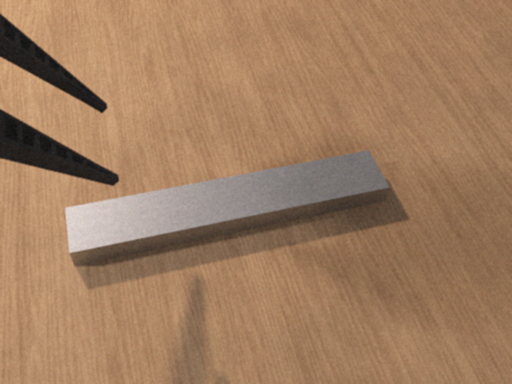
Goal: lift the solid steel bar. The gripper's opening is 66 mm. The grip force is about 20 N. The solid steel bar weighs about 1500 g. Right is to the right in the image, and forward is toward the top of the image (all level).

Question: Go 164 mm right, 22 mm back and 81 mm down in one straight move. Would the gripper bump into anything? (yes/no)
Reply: yes
